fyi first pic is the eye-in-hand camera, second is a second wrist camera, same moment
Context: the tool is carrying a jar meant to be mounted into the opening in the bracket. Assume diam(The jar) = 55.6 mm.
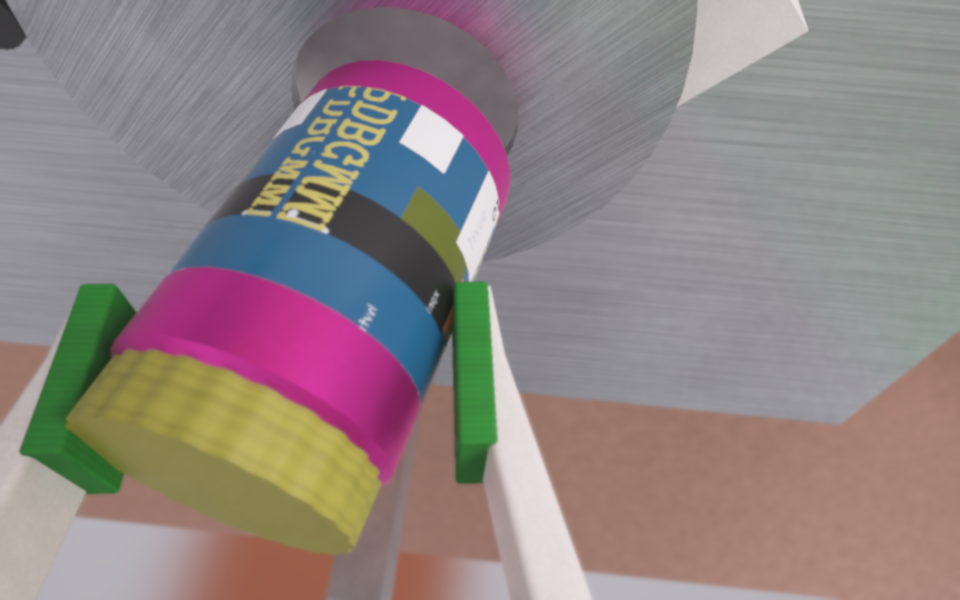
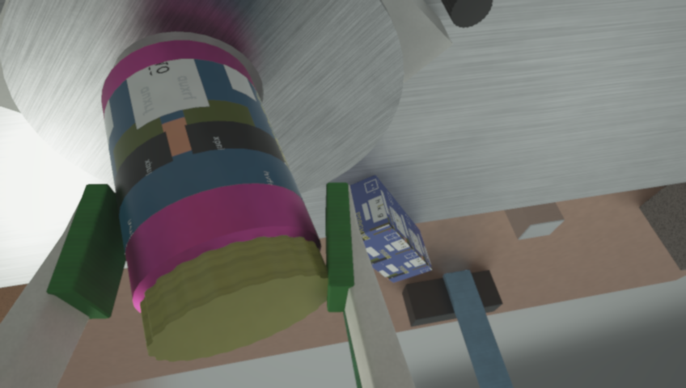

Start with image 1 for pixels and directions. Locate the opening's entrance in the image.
[405, 115]
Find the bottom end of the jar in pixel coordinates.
[409, 154]
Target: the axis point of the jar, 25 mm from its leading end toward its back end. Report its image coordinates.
[370, 221]
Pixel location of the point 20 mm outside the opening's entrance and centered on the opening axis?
[391, 169]
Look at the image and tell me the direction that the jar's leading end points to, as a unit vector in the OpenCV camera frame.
[0.31, -0.77, 0.56]
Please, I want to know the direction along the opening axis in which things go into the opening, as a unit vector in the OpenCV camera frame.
[0.10, -0.82, 0.56]
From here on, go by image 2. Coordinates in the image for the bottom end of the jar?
[182, 98]
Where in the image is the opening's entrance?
[192, 93]
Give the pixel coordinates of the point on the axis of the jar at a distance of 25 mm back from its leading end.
[196, 145]
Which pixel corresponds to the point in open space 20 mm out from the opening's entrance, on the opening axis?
[191, 129]
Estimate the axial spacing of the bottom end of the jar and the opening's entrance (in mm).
8.3
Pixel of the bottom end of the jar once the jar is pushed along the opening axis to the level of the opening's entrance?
[183, 84]
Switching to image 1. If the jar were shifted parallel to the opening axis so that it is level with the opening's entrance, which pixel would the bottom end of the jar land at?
[414, 132]
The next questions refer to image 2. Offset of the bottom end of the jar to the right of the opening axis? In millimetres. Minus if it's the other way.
-3.6
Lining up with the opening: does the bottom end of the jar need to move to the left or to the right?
right
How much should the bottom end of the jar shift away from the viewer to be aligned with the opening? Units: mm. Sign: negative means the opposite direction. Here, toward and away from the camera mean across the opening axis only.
4.7
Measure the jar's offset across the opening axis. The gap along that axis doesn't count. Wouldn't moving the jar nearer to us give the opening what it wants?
No
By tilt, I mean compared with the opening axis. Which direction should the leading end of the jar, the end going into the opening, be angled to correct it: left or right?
right
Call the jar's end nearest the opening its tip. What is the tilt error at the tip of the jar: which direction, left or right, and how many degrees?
Left, 12.2°
